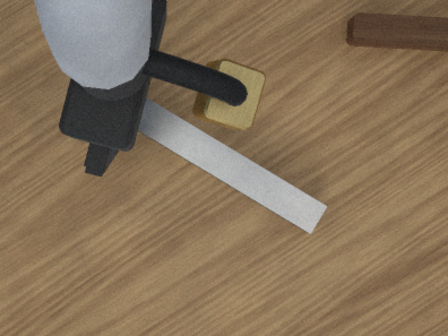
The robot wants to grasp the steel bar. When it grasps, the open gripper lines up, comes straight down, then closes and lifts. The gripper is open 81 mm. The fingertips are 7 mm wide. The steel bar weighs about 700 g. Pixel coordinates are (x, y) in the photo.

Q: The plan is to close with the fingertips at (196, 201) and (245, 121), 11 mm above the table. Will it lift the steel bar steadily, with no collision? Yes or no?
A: Yes
